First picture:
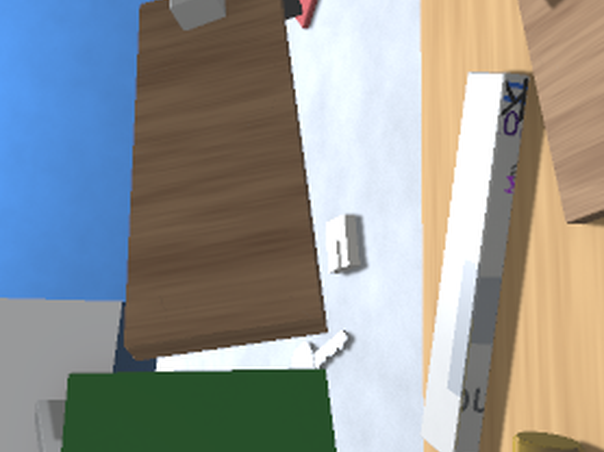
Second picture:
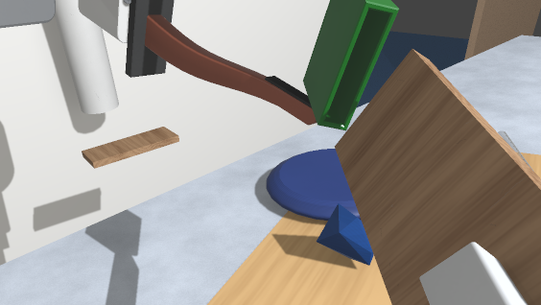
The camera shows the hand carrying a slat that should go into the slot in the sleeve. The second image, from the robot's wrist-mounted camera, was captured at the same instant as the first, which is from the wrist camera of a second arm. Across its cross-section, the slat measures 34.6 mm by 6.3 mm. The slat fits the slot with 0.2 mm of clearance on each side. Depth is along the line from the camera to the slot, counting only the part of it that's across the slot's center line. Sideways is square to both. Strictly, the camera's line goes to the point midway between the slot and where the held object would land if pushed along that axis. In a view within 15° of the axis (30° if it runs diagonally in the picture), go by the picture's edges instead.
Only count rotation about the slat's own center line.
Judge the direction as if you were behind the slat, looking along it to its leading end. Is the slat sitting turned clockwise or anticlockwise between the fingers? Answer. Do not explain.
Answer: anticlockwise

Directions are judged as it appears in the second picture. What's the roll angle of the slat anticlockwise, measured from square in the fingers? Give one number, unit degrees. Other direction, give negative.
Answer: 8

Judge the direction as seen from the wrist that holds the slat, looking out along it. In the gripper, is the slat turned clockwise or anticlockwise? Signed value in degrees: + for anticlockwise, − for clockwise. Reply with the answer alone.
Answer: 8

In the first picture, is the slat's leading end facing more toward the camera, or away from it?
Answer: toward
